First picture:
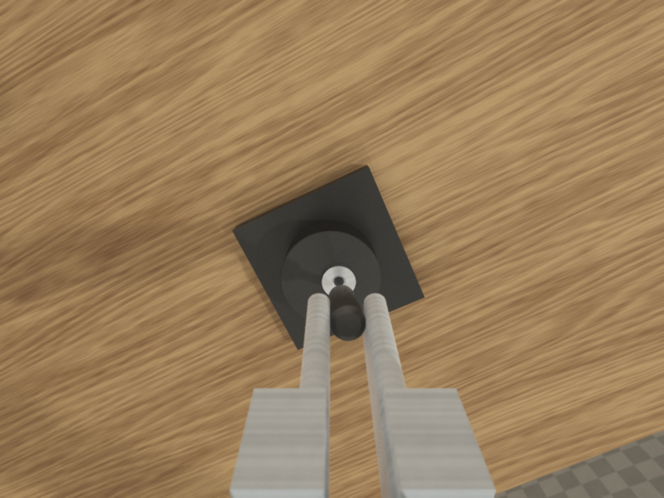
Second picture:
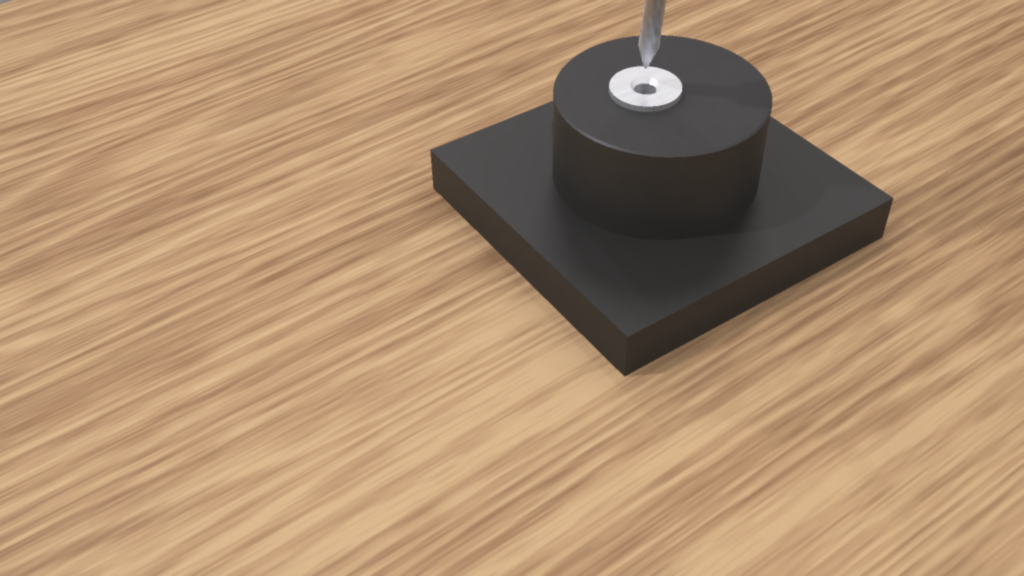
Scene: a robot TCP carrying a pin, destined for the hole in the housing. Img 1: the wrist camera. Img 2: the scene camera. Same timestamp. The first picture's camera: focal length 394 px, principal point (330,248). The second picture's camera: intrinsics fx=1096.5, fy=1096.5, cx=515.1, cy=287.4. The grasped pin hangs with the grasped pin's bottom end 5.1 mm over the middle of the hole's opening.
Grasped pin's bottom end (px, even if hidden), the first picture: (339,287)
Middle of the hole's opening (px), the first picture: (338,282)
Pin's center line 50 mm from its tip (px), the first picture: (343,303)
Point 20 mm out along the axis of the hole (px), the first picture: (339,295)
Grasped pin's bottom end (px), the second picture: (645,67)
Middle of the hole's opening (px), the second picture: (645,85)
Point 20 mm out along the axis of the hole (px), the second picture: (650,22)
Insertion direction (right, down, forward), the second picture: [0.01, 0.73, 0.69]
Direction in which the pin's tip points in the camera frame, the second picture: [-0.01, 0.54, 0.84]
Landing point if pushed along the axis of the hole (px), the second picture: (644,83)
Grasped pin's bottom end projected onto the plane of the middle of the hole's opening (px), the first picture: (338,284)

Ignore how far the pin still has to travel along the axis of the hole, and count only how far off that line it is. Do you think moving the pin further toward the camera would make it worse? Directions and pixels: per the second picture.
No

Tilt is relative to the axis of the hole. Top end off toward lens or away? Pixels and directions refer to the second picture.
toward

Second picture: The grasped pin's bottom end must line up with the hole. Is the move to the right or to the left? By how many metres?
0.000 m

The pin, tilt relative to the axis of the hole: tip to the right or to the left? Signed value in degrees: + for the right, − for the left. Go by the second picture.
-3

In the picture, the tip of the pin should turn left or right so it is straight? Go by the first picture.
right
